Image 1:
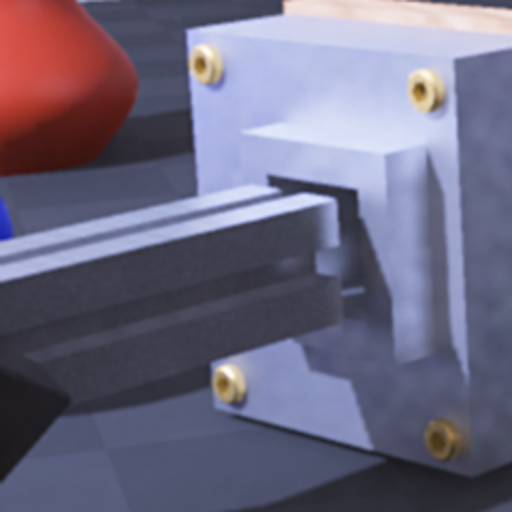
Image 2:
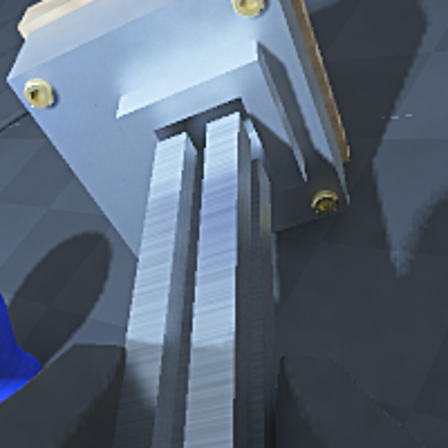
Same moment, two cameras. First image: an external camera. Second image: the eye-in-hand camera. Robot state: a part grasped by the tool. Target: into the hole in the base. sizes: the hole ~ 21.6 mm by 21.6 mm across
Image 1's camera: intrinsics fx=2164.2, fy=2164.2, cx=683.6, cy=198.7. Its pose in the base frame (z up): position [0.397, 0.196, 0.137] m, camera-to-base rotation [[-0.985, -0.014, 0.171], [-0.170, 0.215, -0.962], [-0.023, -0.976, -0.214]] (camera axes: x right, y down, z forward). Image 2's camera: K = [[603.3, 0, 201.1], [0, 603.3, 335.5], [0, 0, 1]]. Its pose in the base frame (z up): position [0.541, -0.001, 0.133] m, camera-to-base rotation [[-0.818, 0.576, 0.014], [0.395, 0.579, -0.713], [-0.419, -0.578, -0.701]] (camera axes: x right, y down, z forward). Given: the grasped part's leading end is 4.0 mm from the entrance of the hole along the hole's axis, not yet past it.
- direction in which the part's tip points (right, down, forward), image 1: [0.62, -0.18, 0.76]
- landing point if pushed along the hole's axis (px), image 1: (315, 248)
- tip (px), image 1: (297, 253)
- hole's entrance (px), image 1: (315, 246)
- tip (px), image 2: (214, 163)
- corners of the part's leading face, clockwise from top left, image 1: (251, 184), (336, 199), (343, 322), (259, 304)
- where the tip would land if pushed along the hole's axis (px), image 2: (215, 152)

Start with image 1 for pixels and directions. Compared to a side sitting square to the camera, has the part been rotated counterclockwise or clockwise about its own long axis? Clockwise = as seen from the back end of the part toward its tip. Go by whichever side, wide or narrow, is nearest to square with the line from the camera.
clockwise
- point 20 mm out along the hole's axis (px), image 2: (211, 206)
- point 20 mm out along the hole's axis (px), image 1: (218, 272)
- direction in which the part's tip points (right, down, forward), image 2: [0.05, -0.78, 0.62]
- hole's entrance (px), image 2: (215, 152)

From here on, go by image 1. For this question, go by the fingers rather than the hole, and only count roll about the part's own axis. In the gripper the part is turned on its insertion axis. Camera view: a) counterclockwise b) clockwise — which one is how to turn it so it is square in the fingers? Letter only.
b

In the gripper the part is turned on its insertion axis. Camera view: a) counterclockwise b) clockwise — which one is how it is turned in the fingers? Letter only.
a
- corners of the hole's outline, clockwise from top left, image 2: (153, 130), (240, 96), (273, 172), (193, 199)
